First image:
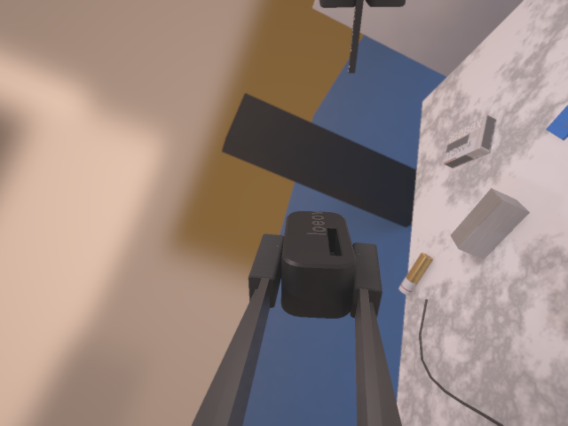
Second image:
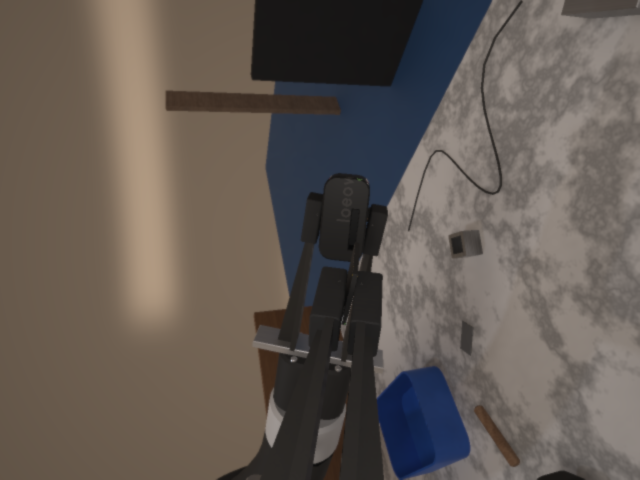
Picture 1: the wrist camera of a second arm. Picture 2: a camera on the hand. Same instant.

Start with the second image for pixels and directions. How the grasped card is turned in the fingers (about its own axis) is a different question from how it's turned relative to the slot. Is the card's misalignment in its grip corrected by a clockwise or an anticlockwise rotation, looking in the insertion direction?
Anticlockwise
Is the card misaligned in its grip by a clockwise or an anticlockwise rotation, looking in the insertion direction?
Clockwise
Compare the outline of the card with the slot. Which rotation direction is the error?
Clockwise
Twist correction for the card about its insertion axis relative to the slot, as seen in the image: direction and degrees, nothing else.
counterclockwise 6°
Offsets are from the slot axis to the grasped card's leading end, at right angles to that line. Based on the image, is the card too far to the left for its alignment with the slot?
No
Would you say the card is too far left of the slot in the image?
No
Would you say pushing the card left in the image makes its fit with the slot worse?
No
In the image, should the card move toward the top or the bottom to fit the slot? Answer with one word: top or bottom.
top
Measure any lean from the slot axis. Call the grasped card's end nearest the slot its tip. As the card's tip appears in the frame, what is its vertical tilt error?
Tip tilted up
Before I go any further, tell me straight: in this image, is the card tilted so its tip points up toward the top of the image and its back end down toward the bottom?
Yes
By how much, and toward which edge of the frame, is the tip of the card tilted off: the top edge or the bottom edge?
9° toward the top edge
